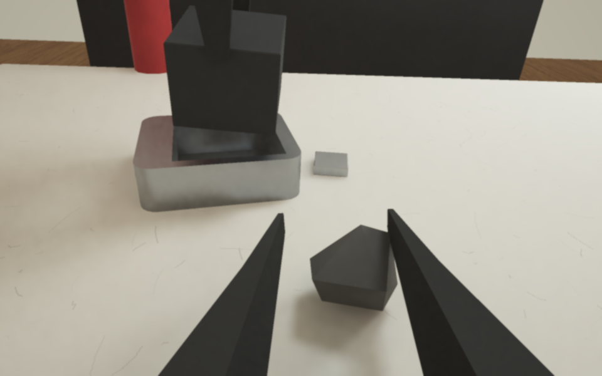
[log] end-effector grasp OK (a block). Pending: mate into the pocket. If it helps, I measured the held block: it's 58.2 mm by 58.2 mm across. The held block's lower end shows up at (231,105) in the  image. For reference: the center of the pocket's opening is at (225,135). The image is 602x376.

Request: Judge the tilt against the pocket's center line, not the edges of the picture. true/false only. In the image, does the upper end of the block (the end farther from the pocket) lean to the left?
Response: false
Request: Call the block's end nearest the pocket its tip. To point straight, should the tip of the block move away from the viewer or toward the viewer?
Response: toward
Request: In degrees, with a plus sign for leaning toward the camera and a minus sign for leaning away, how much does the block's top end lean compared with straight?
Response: +11°
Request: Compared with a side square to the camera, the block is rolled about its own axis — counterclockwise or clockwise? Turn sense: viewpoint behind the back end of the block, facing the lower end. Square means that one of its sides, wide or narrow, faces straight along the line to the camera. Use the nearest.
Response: clockwise
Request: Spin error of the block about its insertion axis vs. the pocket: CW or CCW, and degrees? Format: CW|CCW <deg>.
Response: CW 14
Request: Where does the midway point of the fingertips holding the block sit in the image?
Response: (229,56)
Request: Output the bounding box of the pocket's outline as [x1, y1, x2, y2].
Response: [171, 115, 286, 161]
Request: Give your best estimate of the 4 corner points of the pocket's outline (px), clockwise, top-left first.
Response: (173,119), (267,115), (286,153), (171,161)
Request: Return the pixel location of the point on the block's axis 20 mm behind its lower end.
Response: (231,76)
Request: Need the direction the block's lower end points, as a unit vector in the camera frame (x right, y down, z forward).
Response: [-0.10, 0.75, 0.65]
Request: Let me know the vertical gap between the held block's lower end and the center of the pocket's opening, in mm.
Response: 18.4
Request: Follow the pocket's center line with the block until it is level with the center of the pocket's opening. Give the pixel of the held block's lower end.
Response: (233,133)
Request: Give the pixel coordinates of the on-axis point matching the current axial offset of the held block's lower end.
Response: (224,107)
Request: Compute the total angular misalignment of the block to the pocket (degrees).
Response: 11
